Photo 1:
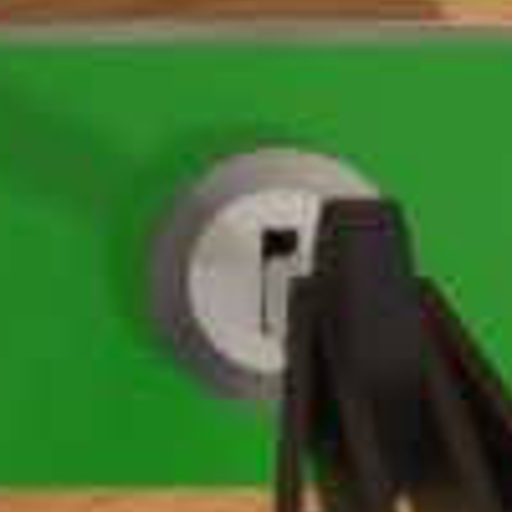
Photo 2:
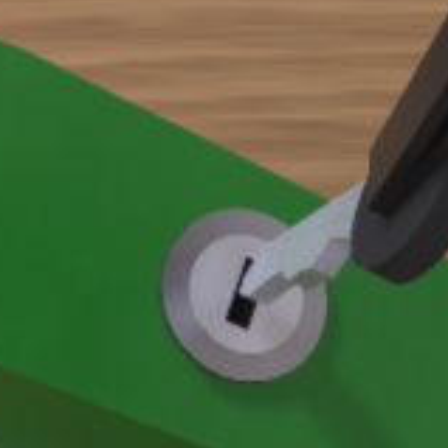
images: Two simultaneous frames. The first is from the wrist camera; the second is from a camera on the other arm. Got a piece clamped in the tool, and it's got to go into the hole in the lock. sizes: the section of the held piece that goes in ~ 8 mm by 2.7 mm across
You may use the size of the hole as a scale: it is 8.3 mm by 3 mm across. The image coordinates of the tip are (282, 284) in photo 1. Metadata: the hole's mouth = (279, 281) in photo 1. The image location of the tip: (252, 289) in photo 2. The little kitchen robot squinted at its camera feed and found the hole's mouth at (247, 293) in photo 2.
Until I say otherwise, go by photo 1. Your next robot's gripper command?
It's lined up and straight, so guide it straight in.
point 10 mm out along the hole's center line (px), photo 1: (297, 295)
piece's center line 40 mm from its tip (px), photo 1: (368, 356)
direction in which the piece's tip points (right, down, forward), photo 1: [0.00, -0.05, 1.00]
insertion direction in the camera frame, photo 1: [0.00, -0.05, 1.00]
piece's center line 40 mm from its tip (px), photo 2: (438, 174)
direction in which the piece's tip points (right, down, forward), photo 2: [-0.55, 0.37, 0.75]
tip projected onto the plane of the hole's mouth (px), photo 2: (247, 292)
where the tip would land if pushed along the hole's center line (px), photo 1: (280, 282)
